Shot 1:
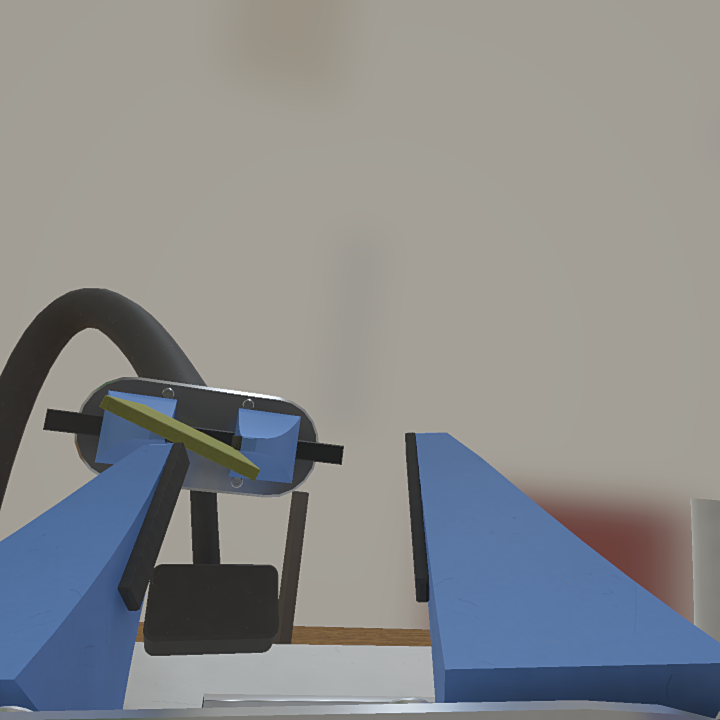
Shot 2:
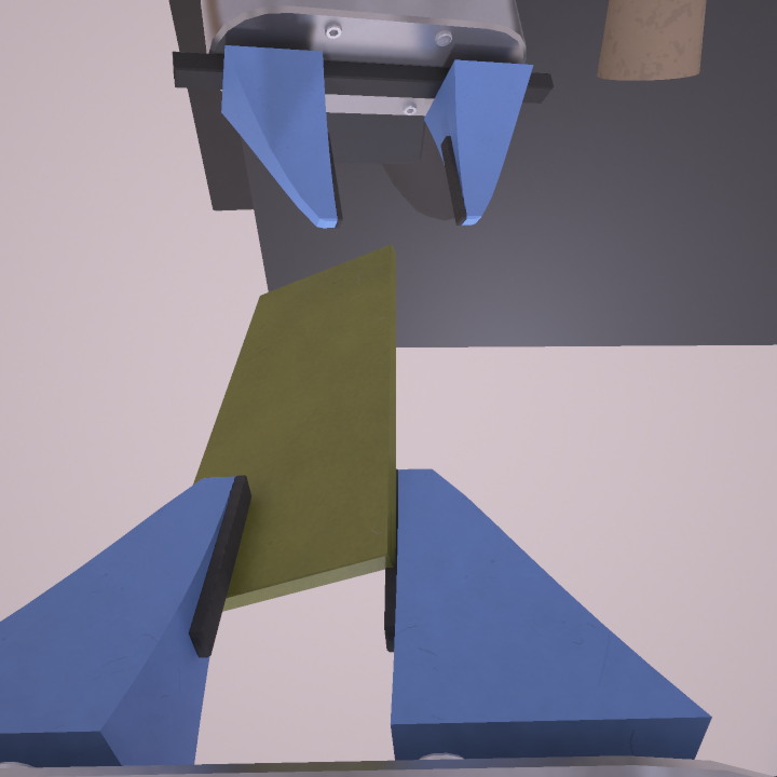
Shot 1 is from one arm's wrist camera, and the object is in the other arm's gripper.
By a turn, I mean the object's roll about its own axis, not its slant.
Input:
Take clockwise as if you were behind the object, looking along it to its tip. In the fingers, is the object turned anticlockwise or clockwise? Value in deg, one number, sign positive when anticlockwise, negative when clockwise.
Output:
+19
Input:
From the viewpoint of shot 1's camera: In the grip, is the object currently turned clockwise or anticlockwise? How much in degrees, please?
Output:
Clockwise, 19°
